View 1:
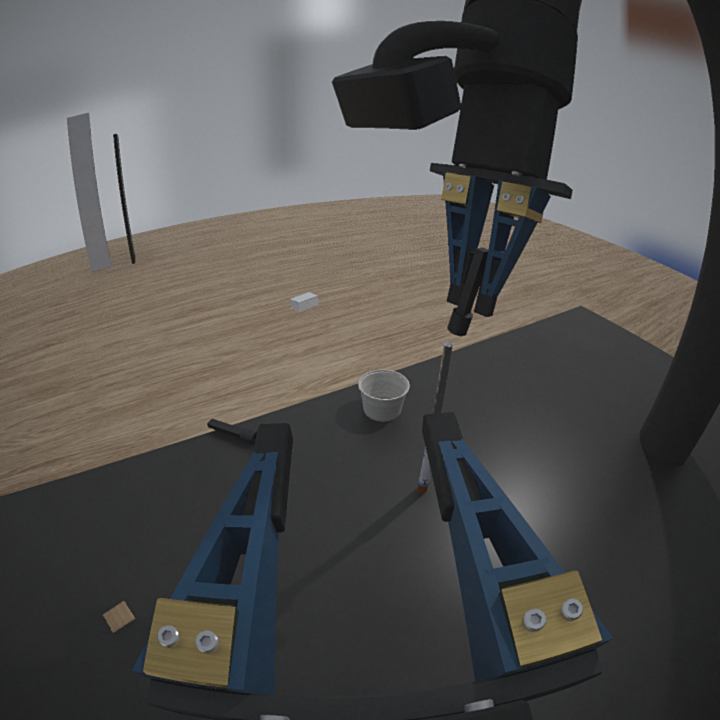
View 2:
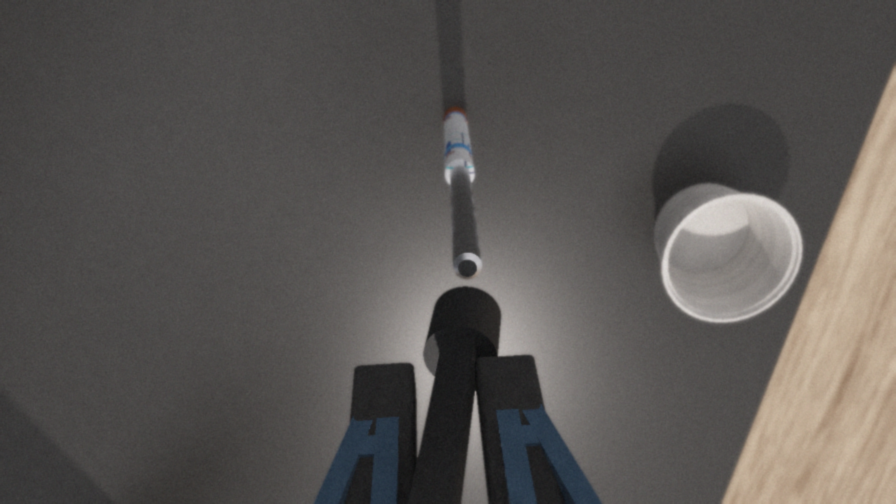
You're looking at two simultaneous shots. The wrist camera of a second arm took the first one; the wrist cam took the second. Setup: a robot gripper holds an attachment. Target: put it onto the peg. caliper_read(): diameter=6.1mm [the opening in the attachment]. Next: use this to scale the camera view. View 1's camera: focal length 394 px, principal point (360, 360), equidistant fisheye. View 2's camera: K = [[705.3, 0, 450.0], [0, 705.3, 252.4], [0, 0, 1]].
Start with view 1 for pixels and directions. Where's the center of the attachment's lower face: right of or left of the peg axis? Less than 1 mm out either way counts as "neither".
right
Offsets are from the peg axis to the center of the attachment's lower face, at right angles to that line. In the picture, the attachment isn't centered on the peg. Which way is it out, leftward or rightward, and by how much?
Rightward, 4.0 mm
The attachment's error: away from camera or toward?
Away from the camera.
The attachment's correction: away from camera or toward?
Toward the camera.
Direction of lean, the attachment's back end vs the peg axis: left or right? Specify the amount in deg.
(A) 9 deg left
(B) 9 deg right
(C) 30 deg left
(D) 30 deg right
B
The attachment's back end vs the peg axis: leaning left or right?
right
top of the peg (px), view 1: (448, 343)
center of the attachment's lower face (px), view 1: (456, 331)
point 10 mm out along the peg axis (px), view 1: (450, 328)
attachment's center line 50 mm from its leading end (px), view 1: (481, 256)
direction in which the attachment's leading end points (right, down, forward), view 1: [-0.18, 0.81, 0.56]
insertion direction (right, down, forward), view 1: [-0.02, 0.84, 0.54]
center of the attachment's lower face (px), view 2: (467, 314)
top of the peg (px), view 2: (467, 268)
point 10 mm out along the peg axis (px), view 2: (469, 290)
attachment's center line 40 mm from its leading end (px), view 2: (441, 474)
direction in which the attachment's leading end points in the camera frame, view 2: [0.11, -0.47, 0.87]
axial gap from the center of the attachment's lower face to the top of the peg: 6.4 mm
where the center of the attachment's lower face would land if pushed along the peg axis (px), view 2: (466, 299)
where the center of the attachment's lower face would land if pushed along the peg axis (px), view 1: (455, 339)
